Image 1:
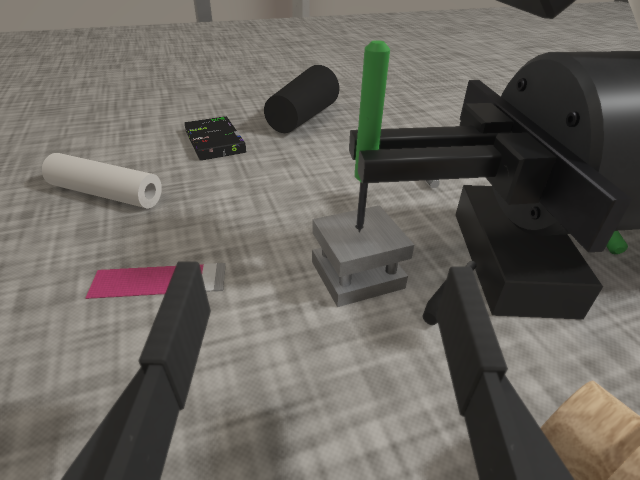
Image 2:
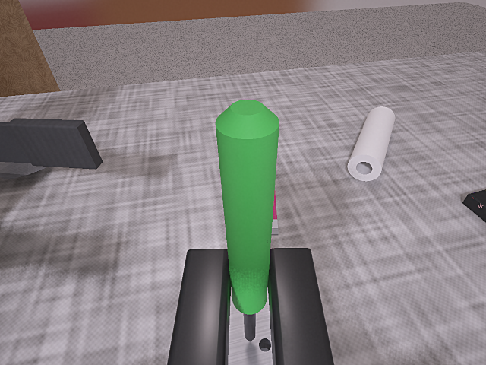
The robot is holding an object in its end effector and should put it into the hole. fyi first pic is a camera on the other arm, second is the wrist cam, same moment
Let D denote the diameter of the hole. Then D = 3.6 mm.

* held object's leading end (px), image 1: [359, 232]
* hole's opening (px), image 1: [359, 226]
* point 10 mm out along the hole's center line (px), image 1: [361, 207]
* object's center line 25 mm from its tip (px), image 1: [364, 180]
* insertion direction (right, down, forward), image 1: [-0.02, 0.79, 0.62]
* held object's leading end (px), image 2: [250, 341]
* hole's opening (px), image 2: [265, 344]
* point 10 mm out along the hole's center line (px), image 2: [266, 331]
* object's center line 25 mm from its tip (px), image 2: [249, 301]
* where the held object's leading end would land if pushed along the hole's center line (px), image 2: [250, 341]
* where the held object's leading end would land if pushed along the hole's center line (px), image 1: [359, 233]
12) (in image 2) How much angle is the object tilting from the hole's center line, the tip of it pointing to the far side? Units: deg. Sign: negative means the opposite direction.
0
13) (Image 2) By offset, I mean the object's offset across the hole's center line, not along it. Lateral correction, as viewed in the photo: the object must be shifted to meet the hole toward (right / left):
Right
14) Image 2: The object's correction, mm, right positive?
4.5 mm
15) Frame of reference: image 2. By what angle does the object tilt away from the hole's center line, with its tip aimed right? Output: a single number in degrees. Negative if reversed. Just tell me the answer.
0
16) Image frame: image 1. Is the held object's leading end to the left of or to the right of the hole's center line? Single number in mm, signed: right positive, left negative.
0.3
